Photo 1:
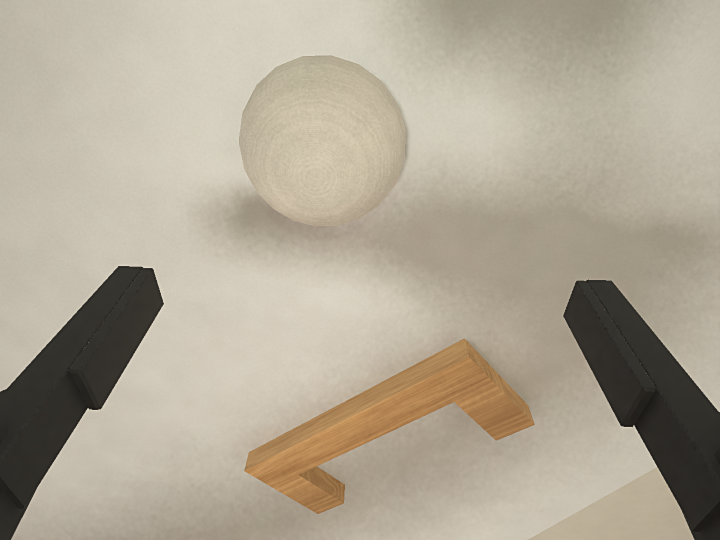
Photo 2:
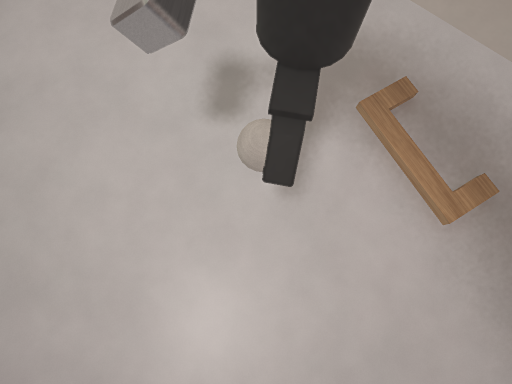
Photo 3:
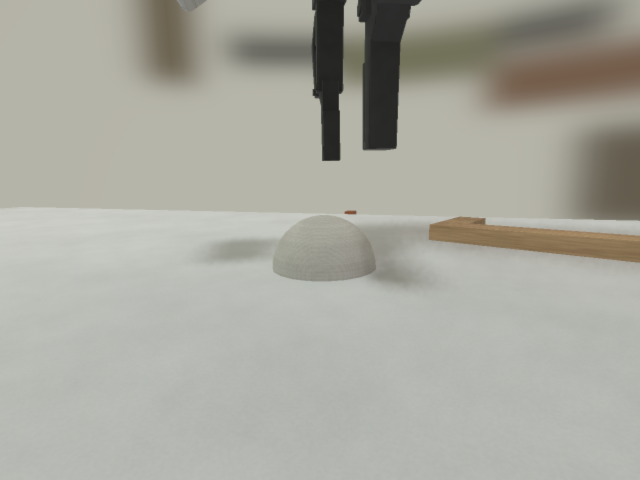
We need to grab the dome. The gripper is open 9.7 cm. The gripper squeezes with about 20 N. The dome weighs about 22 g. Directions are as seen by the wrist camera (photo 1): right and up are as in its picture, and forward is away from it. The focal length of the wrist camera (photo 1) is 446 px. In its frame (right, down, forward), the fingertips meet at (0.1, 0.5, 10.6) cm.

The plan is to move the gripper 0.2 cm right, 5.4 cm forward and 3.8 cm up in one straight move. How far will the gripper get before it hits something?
About 5.6 cm

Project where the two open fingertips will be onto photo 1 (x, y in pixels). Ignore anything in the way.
(231, 173) and (502, 181)

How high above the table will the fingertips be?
-1.2 cm

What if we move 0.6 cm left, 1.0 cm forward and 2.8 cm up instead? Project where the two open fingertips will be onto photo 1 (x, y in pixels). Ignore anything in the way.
(151, 177) and (526, 187)

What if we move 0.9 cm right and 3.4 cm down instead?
(197, 430) and (606, 443)

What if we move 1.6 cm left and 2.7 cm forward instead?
(145, 282) and (470, 292)

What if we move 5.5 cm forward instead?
(228, 280) and (496, 288)
